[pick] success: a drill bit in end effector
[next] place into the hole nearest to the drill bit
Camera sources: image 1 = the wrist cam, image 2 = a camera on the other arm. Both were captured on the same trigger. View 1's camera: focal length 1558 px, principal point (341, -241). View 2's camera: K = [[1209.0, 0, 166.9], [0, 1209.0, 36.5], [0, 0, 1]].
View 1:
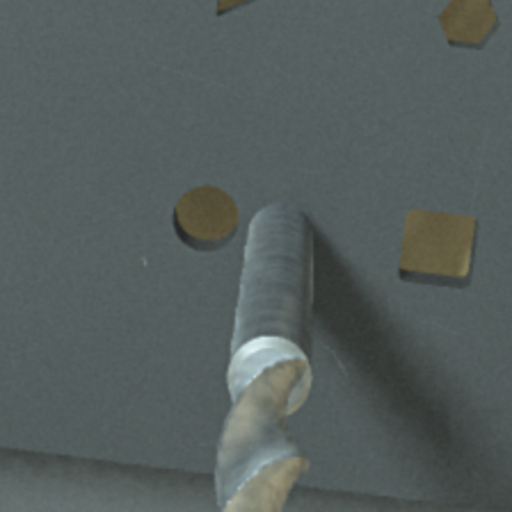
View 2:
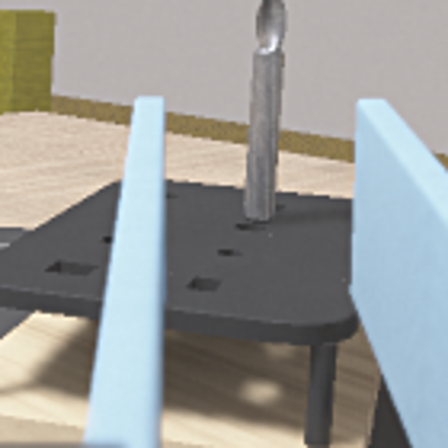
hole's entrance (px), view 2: (250, 227)
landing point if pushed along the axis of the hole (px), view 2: (258, 220)
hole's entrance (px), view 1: (206, 218)
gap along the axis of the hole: 0 mm
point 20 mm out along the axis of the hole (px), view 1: (191, 275)
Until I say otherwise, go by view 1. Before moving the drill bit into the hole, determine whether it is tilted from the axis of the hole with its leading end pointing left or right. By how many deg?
left, 0.4 deg
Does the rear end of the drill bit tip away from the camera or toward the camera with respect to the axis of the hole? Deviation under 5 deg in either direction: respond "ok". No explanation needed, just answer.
ok
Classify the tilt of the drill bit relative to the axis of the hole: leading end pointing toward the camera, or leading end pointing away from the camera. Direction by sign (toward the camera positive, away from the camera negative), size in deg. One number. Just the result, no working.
-0.1
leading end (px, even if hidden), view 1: (280, 233)
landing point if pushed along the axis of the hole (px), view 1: (280, 232)
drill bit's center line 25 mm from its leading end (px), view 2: (264, 123)
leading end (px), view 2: (258, 219)
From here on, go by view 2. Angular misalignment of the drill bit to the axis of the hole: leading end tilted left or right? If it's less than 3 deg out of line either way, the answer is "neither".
neither
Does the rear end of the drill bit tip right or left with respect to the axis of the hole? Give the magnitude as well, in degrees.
0.0 deg
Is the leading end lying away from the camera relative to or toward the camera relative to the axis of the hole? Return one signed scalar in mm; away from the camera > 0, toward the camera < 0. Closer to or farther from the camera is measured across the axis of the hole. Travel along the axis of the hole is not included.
9
